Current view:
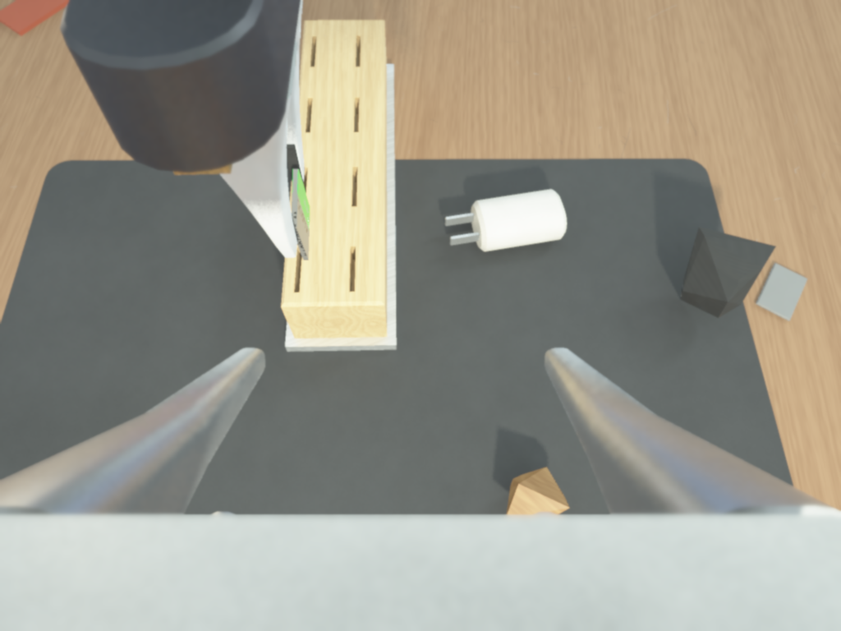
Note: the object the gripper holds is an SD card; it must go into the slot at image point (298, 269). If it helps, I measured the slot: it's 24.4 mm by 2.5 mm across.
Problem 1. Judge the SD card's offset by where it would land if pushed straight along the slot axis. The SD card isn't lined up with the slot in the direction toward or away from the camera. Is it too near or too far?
Too near

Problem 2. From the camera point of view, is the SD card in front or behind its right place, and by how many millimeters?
In front, 3.9 mm

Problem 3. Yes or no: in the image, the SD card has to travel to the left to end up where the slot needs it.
Yes

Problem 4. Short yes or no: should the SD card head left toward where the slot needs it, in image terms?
Yes

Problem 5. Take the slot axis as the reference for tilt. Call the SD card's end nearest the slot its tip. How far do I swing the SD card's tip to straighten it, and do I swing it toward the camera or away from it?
9°, toward the camera
